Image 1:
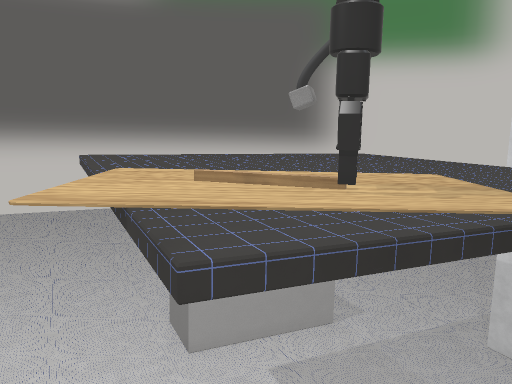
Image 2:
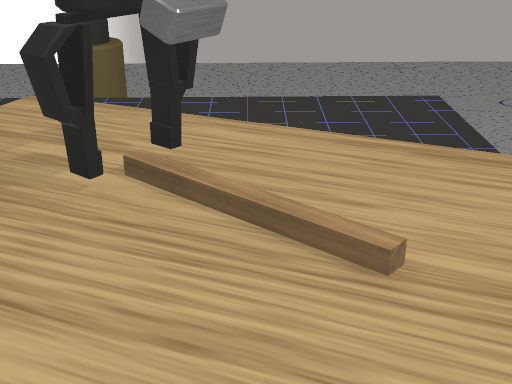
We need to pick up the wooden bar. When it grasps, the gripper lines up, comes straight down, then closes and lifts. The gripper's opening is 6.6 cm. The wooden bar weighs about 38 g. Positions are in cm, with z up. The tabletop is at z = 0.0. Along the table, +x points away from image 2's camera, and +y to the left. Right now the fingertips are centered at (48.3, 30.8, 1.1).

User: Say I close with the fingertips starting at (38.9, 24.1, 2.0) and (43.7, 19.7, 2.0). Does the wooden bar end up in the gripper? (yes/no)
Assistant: no
